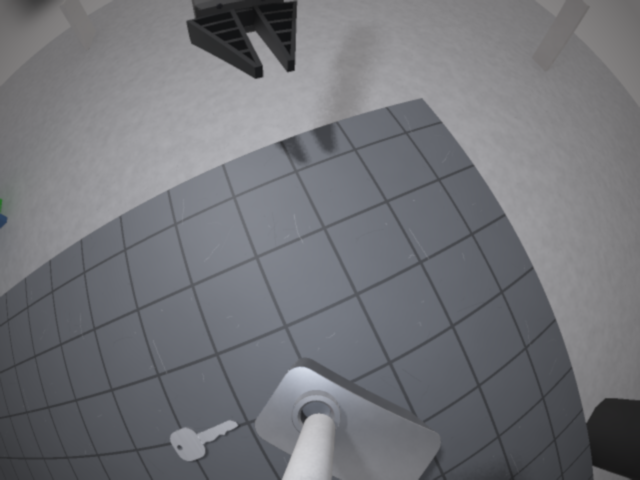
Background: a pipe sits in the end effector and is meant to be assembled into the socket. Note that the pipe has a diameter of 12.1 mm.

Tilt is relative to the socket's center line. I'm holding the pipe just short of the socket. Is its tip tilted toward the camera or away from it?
Toward the camera.
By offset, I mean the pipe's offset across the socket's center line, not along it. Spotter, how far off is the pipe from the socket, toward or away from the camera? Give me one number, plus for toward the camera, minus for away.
-3 mm
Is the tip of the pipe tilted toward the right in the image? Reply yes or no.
yes
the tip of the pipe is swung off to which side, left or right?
right
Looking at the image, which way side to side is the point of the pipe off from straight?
Right
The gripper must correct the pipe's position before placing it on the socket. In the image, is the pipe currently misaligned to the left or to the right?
To the right
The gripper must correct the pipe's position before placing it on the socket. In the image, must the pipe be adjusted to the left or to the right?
To the left
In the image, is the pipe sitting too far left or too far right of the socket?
Right
